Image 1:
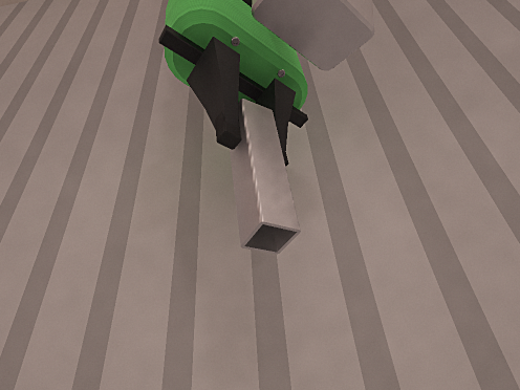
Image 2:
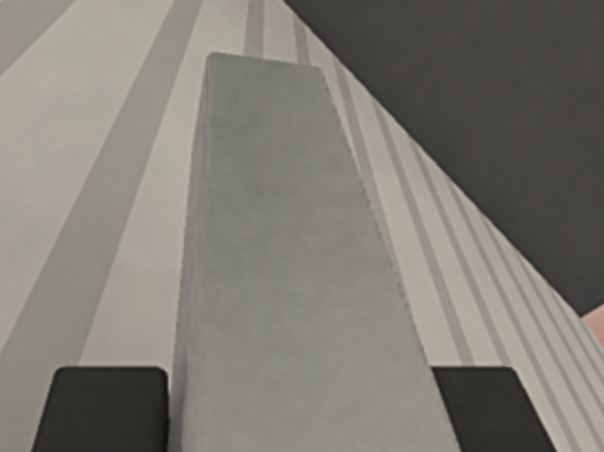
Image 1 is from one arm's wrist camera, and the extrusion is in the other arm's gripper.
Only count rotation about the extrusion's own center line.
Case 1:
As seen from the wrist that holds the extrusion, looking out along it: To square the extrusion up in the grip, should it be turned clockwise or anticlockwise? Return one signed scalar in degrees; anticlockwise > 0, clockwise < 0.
9
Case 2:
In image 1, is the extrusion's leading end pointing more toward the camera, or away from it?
toward
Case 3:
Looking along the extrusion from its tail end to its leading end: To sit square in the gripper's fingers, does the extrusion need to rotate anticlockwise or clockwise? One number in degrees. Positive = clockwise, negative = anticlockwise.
-9
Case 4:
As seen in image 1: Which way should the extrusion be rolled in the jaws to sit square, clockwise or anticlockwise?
clockwise
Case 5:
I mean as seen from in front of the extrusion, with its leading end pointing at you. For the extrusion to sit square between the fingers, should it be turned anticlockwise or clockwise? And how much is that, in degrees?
9 degrees clockwise
